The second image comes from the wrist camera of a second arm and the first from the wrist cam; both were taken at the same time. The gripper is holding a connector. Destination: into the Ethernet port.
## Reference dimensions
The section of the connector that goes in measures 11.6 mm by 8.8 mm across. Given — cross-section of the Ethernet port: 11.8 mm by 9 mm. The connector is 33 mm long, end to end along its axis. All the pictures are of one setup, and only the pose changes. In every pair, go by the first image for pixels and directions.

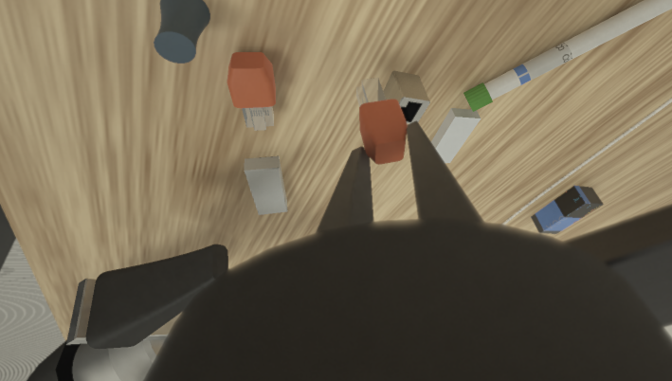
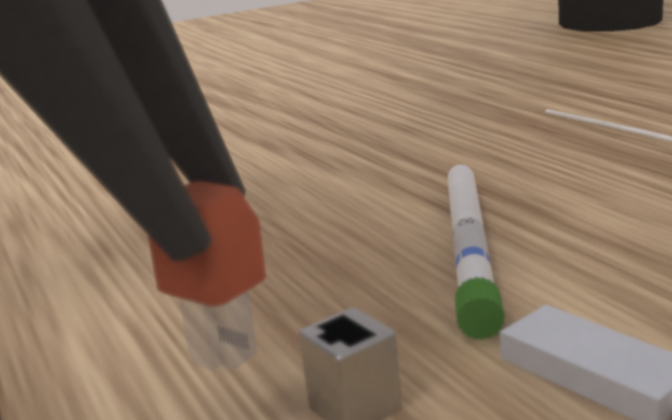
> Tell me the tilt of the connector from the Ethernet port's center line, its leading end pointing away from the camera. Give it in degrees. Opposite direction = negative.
-1
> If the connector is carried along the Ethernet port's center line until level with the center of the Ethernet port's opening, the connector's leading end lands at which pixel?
(369, 89)
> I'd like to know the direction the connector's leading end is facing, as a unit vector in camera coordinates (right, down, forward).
[-0.23, -0.77, 0.59]
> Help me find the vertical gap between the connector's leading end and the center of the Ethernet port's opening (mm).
0.3 mm

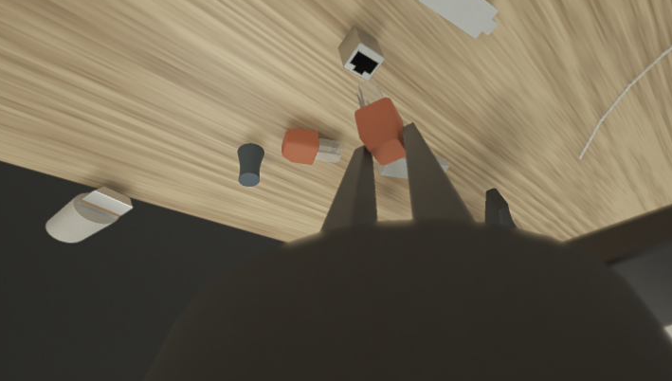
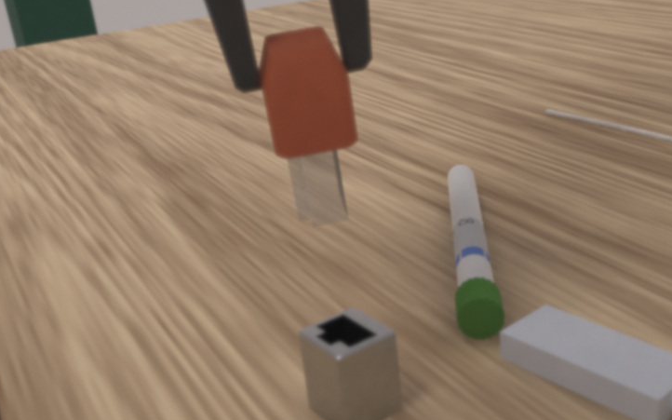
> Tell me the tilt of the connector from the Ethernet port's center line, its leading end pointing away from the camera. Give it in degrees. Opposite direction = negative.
-6
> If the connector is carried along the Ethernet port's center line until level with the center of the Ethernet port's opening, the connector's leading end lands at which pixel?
(360, 59)
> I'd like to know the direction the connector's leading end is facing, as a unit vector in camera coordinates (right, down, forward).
[-0.20, -0.77, 0.61]
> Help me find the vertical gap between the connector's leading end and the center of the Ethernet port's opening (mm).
24.9 mm

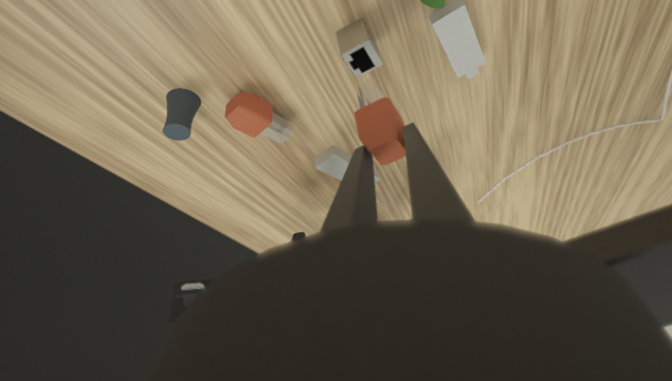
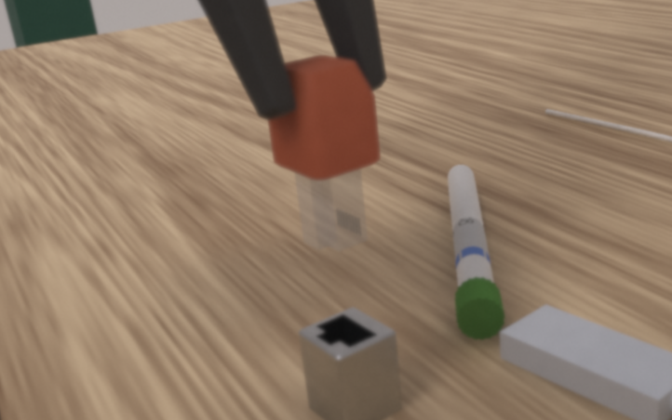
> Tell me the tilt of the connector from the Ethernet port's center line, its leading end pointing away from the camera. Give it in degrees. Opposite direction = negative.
0
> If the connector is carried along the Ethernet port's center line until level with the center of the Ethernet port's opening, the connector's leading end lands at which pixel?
(362, 60)
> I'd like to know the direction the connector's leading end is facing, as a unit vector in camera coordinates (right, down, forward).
[-0.20, -0.77, 0.61]
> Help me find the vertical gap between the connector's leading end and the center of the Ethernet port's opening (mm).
20.0 mm
